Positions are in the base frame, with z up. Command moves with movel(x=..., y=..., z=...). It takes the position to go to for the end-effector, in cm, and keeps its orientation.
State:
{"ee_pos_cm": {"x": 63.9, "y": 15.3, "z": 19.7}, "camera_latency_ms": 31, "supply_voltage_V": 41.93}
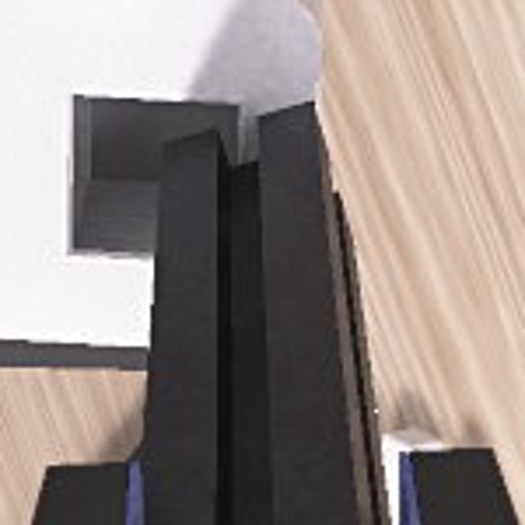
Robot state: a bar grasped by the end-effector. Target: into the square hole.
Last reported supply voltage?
41.93 V
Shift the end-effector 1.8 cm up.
movel(x=63.9, y=15.3, z=21.5)
